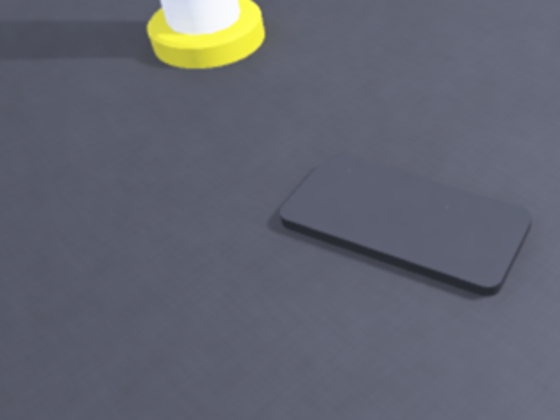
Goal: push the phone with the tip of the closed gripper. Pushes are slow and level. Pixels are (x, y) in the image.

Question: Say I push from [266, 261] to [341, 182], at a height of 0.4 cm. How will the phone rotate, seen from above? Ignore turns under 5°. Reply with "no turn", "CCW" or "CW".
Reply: CW
